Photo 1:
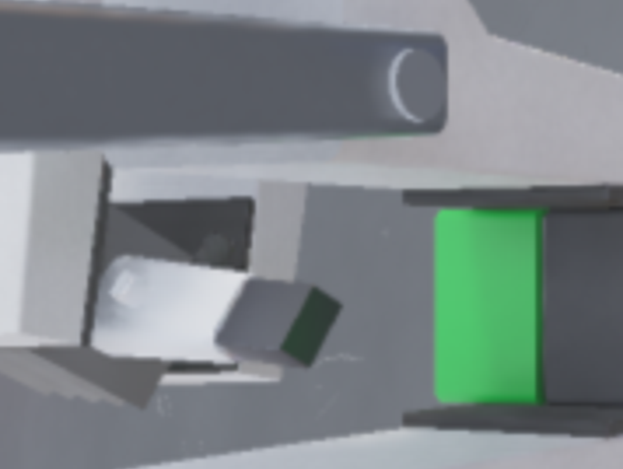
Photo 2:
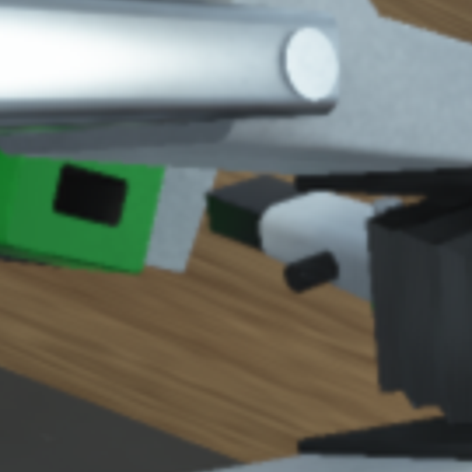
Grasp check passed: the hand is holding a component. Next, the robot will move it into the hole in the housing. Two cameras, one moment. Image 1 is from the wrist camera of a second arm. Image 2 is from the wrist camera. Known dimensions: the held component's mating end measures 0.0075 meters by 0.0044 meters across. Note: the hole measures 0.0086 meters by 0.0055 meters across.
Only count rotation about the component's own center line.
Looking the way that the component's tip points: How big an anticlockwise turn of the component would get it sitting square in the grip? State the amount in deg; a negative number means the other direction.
-18
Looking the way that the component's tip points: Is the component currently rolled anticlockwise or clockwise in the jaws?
Anticlockwise
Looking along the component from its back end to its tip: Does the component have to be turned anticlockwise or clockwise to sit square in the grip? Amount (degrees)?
Clockwise, 18°
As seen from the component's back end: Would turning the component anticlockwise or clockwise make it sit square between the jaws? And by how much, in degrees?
Clockwise, 18°
